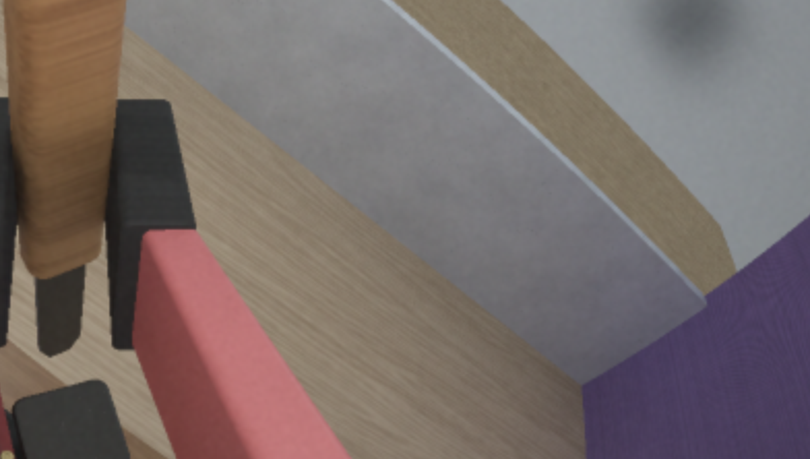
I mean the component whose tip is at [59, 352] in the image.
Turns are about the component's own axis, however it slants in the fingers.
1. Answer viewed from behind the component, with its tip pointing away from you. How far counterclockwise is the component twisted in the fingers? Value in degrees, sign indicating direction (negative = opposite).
+25
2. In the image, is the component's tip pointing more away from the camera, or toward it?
Away
